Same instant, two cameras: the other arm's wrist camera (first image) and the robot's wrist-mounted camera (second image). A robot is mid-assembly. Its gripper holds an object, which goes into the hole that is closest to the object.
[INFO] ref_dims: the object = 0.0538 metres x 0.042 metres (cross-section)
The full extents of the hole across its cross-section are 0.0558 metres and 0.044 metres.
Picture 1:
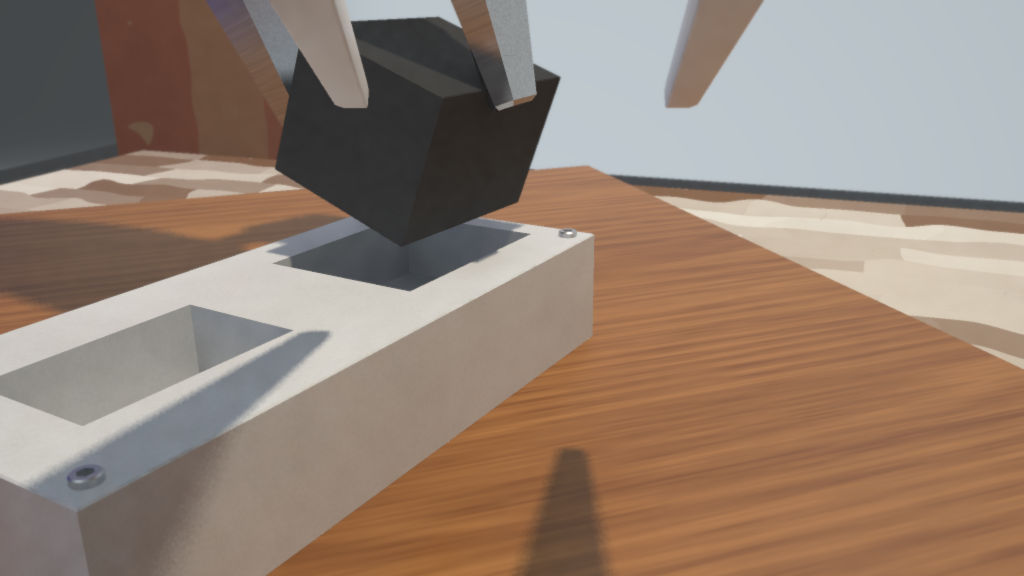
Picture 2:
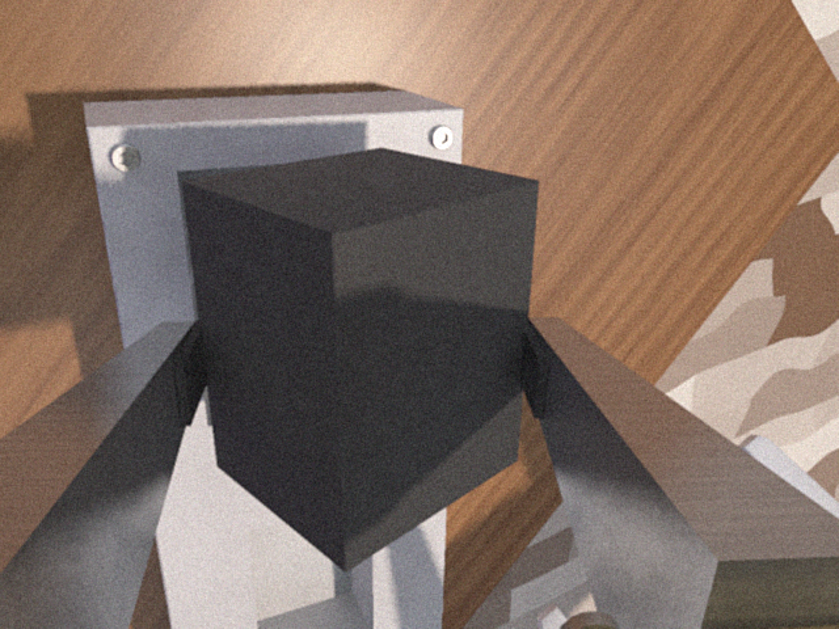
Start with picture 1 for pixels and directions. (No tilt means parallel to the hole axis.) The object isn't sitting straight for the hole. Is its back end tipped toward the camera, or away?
Toward

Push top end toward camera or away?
away

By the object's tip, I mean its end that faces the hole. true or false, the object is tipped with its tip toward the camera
false

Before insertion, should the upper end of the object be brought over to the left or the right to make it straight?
left

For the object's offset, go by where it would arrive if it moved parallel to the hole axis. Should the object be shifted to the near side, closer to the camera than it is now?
Yes
